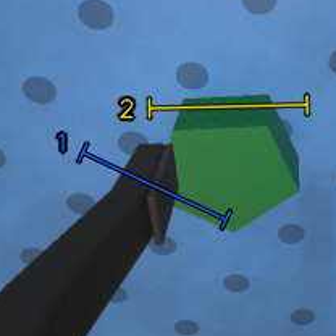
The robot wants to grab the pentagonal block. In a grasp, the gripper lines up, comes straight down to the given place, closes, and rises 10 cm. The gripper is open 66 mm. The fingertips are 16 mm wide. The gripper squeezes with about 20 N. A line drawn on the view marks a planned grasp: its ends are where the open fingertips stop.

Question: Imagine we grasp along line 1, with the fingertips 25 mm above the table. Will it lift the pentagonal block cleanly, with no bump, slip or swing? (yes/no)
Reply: no
